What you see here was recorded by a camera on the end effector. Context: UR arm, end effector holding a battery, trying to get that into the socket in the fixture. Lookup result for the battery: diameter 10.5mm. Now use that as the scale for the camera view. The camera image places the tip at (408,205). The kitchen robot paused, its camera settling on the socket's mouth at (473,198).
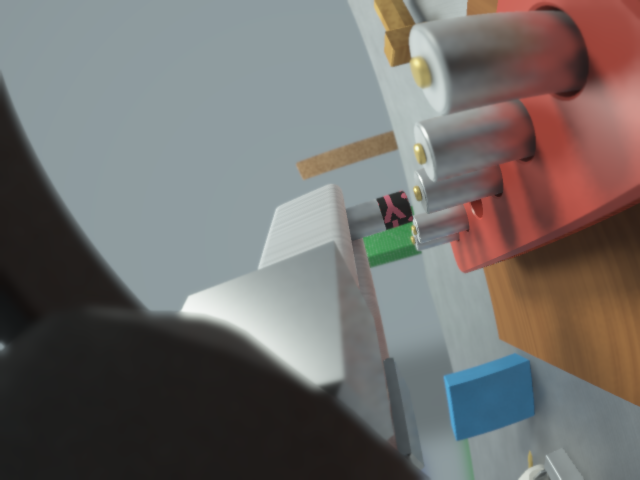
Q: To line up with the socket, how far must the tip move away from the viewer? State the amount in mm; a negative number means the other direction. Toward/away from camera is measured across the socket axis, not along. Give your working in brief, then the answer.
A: Tip at (408,205), socket at (473,198)
Gap along the axis ≈ 19.7 mm
Pushed straight in, it lands at (465,189)
Its miss has a component of 5.6 px away from the viewer
Scale that way ≈ 0.94 px/mm
Offset = 5.6 / 0.94 = 6.0 mm
Final answer: -6.0

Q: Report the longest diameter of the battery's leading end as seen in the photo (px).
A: 32 px

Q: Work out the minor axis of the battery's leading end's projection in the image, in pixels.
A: 4 px

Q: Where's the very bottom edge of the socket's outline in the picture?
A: (479,218)

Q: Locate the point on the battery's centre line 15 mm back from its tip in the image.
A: (363,220)

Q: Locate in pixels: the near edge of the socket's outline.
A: (480,197)

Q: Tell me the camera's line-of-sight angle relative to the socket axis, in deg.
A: 72°

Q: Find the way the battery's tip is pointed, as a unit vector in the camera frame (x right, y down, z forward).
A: [0.93, -0.30, -0.19]

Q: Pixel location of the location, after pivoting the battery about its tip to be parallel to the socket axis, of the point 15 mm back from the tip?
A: (363,219)

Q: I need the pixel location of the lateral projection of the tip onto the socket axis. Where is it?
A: (413,216)
